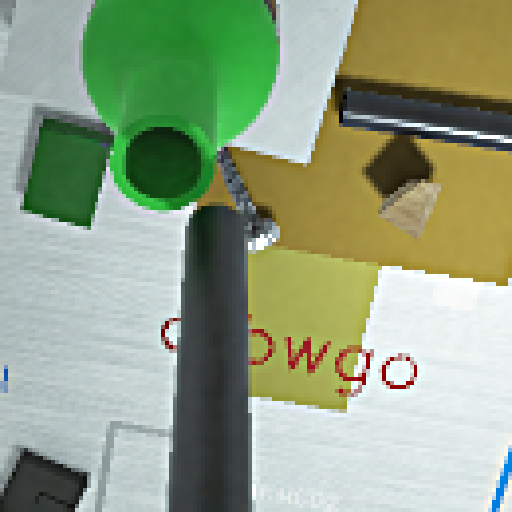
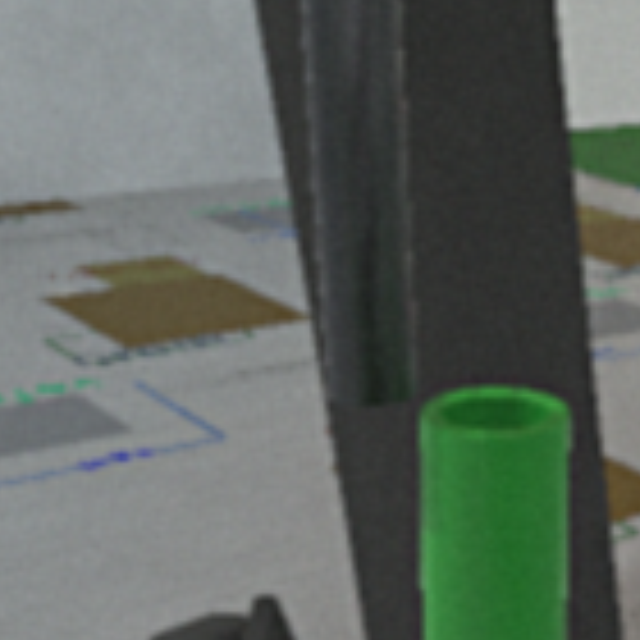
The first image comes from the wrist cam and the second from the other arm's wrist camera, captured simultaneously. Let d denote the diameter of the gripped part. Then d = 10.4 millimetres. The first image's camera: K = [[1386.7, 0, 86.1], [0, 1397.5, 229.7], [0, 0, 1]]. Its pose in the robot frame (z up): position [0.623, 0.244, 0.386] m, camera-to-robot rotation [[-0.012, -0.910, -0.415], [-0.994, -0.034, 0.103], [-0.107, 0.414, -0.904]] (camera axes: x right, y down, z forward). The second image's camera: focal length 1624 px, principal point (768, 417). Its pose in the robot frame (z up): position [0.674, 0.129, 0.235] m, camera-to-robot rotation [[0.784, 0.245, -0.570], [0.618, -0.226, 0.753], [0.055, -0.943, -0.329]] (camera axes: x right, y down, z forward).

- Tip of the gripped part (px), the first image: (216, 231)
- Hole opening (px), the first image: (162, 163)
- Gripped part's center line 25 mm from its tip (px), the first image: (214, 304)
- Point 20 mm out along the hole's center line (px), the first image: (155, 212)
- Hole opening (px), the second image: (495, 412)
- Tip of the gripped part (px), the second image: (372, 393)
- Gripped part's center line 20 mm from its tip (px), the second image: (363, 228)
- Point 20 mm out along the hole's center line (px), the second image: (495, 249)
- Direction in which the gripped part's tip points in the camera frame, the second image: [-0.03, 0.95, 0.32]
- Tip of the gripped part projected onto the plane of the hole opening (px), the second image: (372, 406)
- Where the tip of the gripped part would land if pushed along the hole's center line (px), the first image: (216, 227)
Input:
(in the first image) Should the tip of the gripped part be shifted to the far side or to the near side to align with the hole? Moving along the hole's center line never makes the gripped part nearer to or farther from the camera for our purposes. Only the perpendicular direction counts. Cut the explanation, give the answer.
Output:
Near side
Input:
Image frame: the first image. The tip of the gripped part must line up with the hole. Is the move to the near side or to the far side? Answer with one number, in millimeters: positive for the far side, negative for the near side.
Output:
-10.6
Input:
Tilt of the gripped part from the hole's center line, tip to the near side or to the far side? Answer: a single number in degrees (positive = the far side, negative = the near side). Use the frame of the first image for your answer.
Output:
-1
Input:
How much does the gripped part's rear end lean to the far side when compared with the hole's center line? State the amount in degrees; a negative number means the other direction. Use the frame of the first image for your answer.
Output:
1
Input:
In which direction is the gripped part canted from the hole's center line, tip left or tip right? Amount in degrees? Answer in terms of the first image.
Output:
1° left
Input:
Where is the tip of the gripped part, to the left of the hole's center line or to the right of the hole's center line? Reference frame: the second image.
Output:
Left
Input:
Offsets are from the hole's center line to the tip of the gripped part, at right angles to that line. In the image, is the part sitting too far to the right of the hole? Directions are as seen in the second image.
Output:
No
